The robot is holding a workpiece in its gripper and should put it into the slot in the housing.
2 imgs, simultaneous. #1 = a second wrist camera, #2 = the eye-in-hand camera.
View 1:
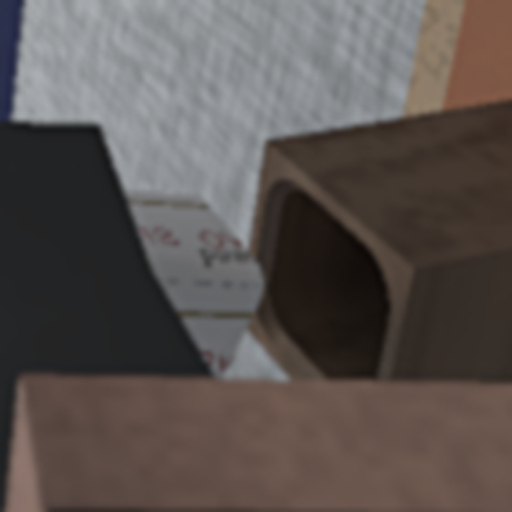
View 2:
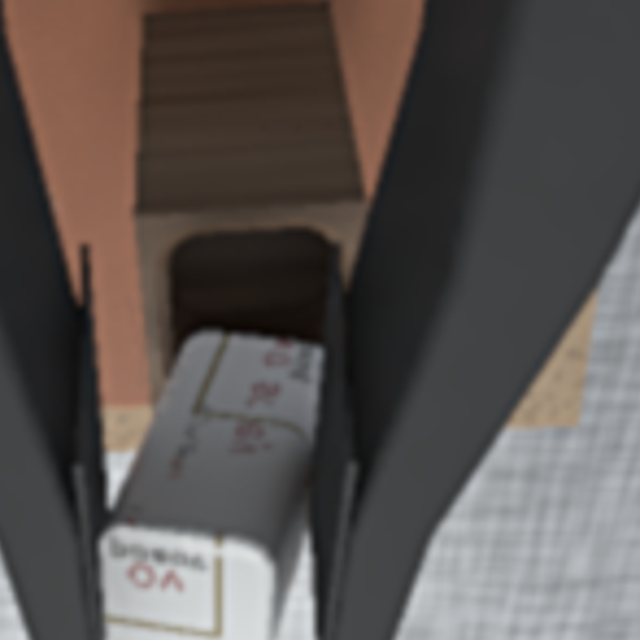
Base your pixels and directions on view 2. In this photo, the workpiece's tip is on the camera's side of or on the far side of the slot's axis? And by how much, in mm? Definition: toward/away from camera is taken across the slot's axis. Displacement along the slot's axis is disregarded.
4.6 mm to the far side
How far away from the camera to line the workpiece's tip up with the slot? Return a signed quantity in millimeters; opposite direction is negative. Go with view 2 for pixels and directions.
-4.6
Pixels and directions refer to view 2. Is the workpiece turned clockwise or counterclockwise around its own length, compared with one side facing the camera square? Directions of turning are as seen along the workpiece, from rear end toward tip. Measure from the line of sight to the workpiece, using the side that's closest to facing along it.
Counterclockwise
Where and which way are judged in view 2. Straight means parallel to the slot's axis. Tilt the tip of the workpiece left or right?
Left
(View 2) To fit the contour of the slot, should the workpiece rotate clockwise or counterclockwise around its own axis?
Counterclockwise
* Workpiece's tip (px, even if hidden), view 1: (202, 289)
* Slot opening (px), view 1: (315, 297)
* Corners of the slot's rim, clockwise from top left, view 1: (276, 175), (388, 276), (357, 427), (254, 315)
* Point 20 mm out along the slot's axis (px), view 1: (152, 330)
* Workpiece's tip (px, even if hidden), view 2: (258, 405)
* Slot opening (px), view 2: (254, 315)
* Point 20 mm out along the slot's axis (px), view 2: (260, 412)
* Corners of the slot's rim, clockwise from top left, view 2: (163, 241), (339, 229), (338, 384), (175, 394)
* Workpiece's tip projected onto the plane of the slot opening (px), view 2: (255, 351)
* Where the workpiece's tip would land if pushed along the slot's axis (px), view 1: (290, 272)
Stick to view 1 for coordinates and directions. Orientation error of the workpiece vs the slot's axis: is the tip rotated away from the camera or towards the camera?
Away
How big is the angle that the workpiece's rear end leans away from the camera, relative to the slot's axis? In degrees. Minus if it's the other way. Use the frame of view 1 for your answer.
-10
